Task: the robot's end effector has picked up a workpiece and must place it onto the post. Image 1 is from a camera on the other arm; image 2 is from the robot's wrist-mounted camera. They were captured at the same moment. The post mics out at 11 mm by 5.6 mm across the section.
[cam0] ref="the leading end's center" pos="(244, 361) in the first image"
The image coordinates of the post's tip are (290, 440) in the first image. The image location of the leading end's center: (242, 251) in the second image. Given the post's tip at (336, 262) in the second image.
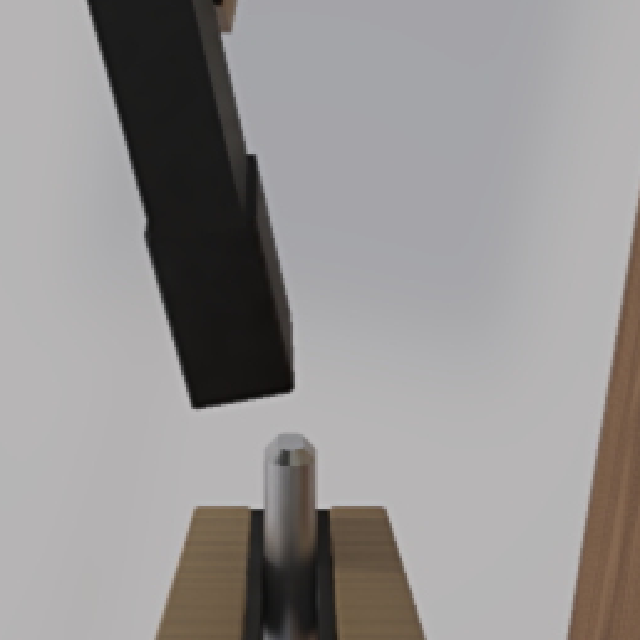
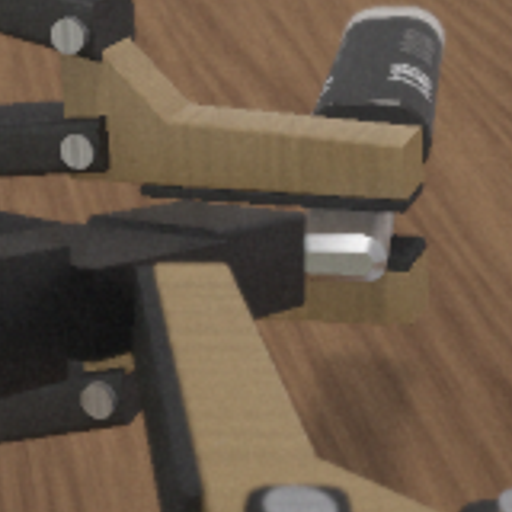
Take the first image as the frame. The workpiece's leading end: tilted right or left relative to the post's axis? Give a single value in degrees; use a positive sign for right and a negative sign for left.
11
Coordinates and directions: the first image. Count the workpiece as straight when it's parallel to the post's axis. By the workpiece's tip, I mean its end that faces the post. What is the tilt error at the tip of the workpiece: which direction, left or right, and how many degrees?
Right, 11°
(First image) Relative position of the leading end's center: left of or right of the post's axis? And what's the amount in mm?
left, 4.7 mm
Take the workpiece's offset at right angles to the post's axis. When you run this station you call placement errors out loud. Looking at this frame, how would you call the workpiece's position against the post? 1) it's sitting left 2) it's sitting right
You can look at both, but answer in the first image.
1
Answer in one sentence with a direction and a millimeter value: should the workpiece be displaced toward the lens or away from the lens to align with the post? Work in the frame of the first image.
It should be displaced 8.9 mm away from the lens.
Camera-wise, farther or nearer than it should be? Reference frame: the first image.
Nearer
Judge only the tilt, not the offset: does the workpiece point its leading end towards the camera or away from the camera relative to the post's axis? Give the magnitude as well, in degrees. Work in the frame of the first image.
away, 22 deg
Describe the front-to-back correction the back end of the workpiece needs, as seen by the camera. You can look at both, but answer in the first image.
Leaning away from the camera
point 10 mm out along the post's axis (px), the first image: (290, 349)
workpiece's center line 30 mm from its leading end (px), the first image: (173, 74)
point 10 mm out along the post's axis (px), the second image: (328, 293)
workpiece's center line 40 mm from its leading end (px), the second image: (19, 300)
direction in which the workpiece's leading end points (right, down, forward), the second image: [0.64, 0.01, 0.77]
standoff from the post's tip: 10.2 mm
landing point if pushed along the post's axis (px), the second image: (254, 223)
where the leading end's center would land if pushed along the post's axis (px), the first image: (244, 461)
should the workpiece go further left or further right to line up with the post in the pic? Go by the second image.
further right
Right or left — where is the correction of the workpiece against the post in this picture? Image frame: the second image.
Right
